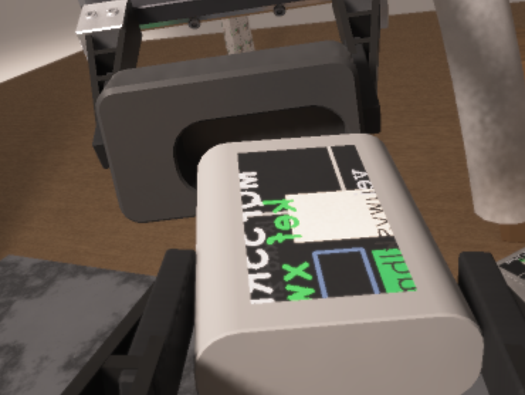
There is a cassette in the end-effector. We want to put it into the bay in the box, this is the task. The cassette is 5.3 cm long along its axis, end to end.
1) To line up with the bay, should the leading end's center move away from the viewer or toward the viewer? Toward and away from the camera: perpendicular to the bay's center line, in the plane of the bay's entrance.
away

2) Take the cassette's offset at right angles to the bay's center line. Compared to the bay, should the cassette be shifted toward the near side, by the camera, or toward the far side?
Toward the far side, 8.5 mm.

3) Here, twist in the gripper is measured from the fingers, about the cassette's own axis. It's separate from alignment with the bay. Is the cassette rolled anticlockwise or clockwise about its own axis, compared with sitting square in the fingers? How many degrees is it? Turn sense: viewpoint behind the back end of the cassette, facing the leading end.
1° clockwise

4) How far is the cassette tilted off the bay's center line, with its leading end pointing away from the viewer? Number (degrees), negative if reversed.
-5

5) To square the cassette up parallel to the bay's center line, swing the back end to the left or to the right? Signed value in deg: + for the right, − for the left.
-5

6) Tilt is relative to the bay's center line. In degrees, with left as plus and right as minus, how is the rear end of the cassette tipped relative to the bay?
-5°

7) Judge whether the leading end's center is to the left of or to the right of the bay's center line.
right

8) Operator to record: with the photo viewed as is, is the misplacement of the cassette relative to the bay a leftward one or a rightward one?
Rightward

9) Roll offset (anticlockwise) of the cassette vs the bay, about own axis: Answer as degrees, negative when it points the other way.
-6

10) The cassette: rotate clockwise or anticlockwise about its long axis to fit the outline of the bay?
anticlockwise
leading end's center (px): (293, 172)
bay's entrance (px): (262, 152)
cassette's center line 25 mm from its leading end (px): (311, 244)
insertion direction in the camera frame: [0.04, -0.29, 0.96]
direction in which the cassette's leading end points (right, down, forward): [-0.05, -0.37, 0.93]
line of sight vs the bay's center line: 27°
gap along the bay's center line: 27.3 mm
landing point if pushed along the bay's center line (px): (289, 123)
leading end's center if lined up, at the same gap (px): (262, 205)
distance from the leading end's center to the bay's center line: 11.5 mm
